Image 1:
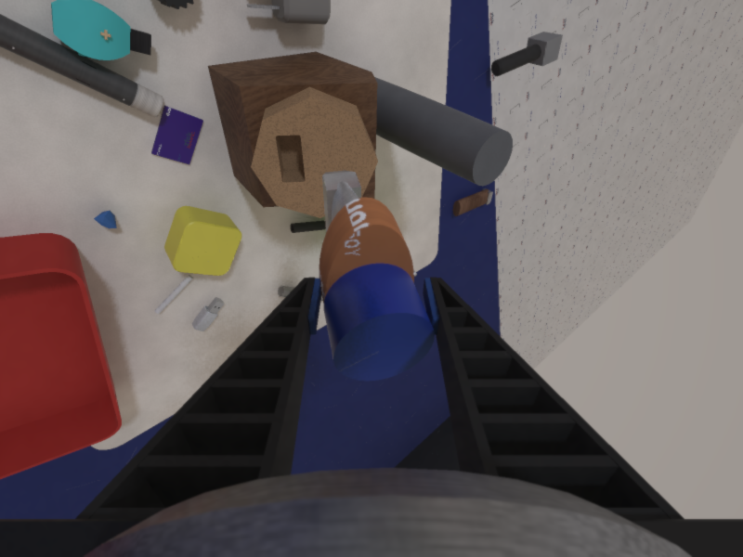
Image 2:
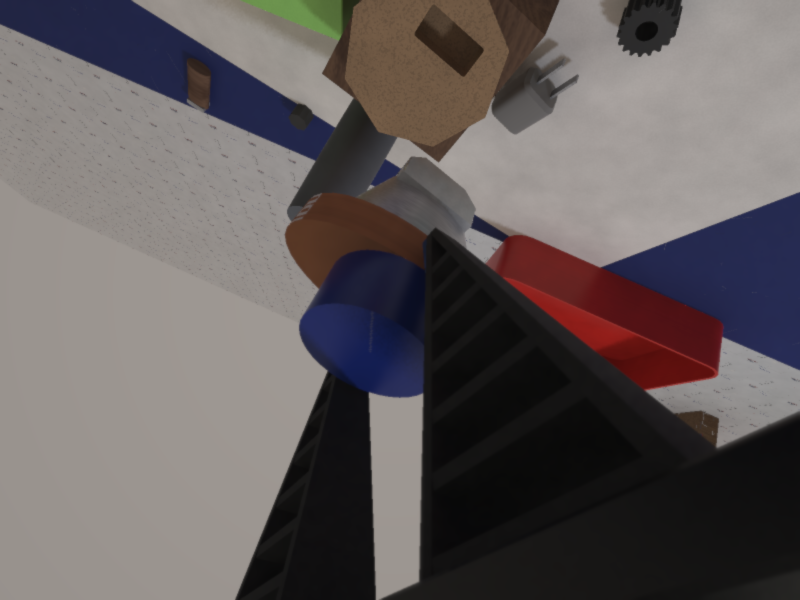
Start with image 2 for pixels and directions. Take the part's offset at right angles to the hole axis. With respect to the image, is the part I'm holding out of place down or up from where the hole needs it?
down
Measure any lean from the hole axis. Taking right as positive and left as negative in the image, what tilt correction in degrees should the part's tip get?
-8°
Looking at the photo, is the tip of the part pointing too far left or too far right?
It's pointing too far right.
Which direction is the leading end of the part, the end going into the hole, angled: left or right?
right
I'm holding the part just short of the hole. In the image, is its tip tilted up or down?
Up
